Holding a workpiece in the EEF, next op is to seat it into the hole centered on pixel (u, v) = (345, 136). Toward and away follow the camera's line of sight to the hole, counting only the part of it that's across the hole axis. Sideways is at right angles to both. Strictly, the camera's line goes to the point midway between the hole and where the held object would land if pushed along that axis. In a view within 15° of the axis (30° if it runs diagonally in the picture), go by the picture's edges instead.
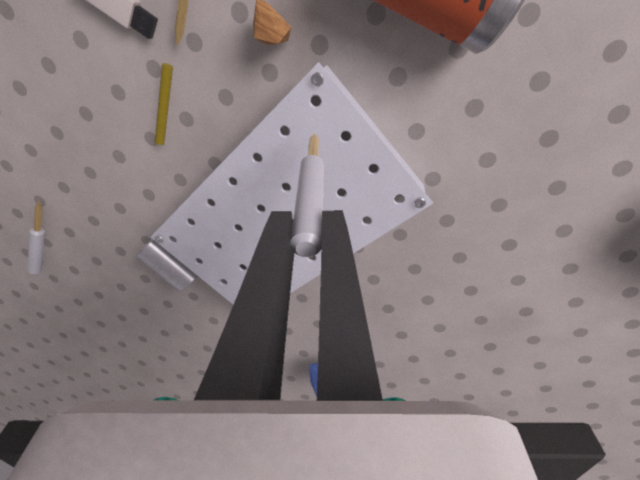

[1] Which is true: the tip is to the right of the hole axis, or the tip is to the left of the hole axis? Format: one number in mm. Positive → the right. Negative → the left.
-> -15.7
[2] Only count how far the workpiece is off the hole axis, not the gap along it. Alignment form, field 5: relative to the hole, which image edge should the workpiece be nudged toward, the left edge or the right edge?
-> Right edge
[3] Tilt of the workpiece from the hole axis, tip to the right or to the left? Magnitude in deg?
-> 10 deg left
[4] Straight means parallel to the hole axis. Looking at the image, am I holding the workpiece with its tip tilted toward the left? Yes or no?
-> Yes
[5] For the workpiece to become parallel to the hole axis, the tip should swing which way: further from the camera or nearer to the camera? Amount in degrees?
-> 1 deg further
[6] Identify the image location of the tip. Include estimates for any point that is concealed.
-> x=314, y=134
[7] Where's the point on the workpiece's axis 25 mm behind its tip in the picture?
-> x=312, y=155
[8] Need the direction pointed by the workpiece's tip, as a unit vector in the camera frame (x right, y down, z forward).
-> [0.02, -0.63, 0.77]
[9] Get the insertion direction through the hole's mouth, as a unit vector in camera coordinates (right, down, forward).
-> [0.17, -0.55, 0.82]
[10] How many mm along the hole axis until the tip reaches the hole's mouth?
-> 16.6 mm
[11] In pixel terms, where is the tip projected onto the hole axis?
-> x=342, y=146
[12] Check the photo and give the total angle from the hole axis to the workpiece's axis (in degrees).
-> 10
